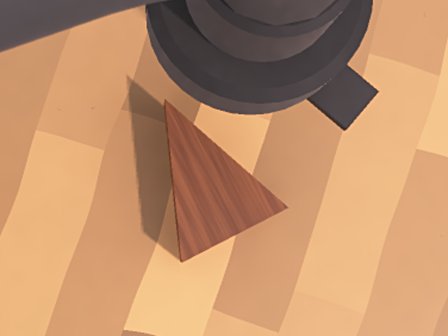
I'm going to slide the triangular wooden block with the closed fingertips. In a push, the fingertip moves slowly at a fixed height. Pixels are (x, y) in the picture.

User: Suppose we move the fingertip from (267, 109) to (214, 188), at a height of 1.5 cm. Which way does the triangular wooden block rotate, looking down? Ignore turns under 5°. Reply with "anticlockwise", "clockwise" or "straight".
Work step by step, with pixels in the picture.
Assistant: In the picture, it goes mostly down.
The center of mass is at (209, 190).
The push's line passes through the center of mass.
Pushing down, through the center of mass, slides it with almost no turn.
Answer: straight
